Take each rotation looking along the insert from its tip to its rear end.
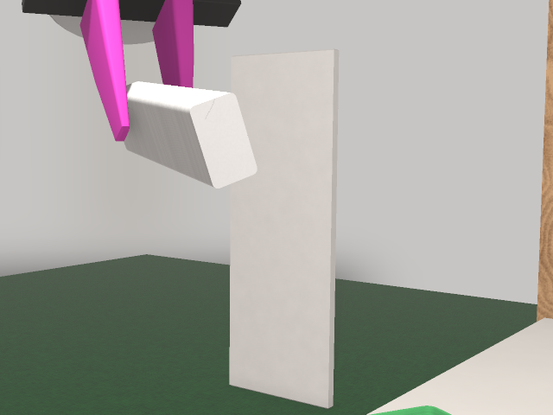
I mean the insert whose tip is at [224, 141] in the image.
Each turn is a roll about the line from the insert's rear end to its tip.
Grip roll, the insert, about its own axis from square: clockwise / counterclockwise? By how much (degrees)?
counterclockwise, 20°

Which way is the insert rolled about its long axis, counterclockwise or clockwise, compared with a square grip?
counterclockwise
